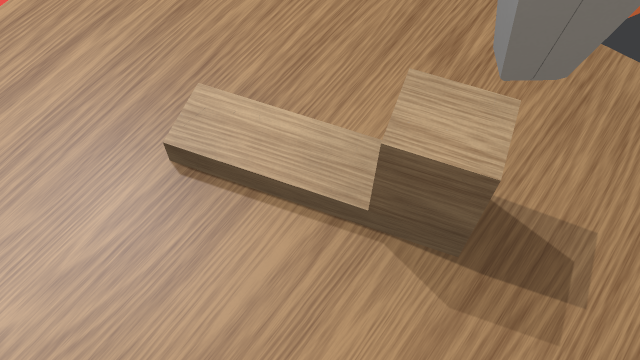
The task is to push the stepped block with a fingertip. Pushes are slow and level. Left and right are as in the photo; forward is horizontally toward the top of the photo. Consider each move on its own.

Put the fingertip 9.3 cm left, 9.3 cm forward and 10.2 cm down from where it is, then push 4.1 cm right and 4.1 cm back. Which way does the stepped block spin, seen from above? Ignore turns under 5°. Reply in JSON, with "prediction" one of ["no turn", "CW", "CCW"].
{"prediction": "CCW"}

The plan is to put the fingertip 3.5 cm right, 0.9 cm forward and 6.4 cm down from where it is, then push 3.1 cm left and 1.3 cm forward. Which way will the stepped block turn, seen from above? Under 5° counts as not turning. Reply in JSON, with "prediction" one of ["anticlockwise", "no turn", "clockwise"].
{"prediction": "no turn"}

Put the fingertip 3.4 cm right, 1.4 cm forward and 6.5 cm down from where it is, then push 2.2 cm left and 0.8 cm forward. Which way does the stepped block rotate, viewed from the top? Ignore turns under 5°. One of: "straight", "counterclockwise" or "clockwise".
straight

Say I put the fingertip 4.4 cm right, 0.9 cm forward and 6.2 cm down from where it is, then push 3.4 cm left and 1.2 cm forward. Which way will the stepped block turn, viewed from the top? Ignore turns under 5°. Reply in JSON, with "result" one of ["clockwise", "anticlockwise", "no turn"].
{"result": "no turn"}

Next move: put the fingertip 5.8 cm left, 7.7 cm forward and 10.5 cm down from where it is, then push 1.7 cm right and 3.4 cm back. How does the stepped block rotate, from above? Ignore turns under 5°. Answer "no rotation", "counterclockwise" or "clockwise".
counterclockwise

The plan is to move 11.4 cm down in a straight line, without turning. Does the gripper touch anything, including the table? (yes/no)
yes
